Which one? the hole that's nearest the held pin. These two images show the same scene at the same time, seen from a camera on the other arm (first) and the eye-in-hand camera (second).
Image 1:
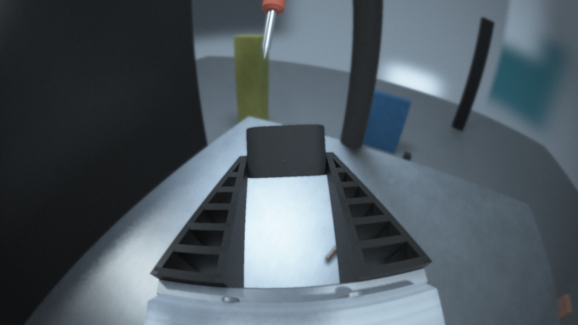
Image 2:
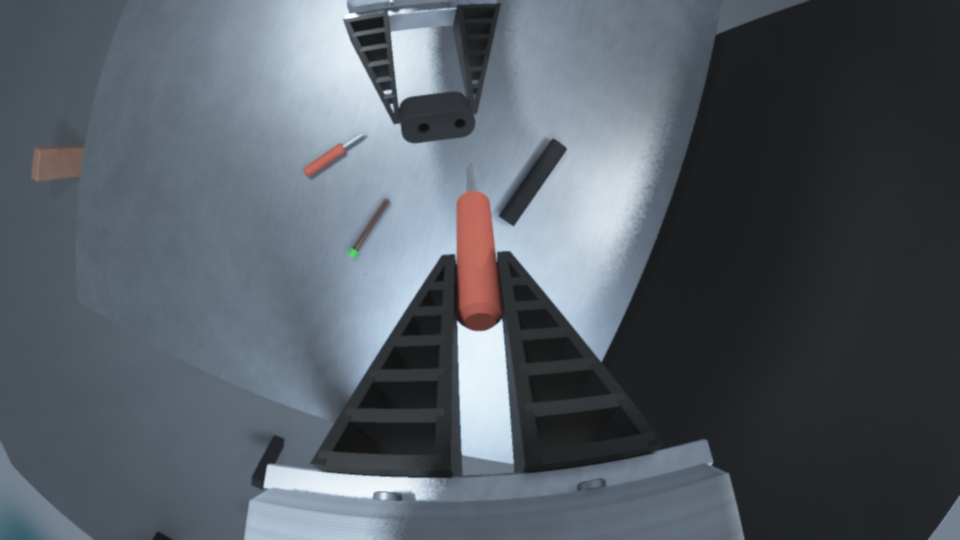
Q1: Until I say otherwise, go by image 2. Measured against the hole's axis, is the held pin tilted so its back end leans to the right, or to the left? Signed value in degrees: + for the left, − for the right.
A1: +7

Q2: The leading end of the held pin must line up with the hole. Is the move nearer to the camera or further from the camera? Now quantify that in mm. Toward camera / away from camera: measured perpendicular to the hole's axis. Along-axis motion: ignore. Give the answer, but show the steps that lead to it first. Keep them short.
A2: Image 2: tip at [470, 162], hole at [459, 123]
Image 1: tip at [264, 58], hole at [262, 128]
Let g be the gap along the axis, d the offset away from image 2's camera, and s the offset to the right in image 2
s ≈ -1.3 mm
In image 2 it looks 18.0 mm out along the axis: 0.52 g + 0.86 d + 0.01 s = 18.0
In image 1 it looks 38.1 mm out along the axis: 0.99 g - 0.16 d + 0.03 s = 38.1
Solving: g = 38.2 mm, d = -2.1 mm
=> 2.1 mm further

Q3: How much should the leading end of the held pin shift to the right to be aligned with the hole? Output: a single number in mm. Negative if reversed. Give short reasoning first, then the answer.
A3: Tip at [470, 162], hole at [459, 123]
Gap along the axis ≈ 38.3 mm
Pushed straight in, it lands at [456, 121]
Its miss has a component of 2.5 px to the left
Scale that way ≈ 1.9 px/mm
Offset = 2.5 / 1.9 = 1.3 mm
=> +1.3

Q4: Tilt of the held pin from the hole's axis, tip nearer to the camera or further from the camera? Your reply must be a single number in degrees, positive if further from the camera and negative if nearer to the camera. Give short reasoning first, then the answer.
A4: If it were straight, the held pin would be seen about 37° from end-on
It's seen about 29° from end-on
Its back end leans 37 - 29 = 8° nearer to the camera, so its tip points further from the camera
=> +8

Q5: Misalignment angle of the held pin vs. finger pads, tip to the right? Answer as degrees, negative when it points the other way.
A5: 0
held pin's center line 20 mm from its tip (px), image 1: [269, 27]
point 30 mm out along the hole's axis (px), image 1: [261, 74]
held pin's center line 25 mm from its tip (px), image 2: [472, 193]
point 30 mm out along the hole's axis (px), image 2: [471, 154]
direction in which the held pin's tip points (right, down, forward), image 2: [-0.04, -0.72, 0.69]
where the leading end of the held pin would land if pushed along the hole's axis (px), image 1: [265, 128]
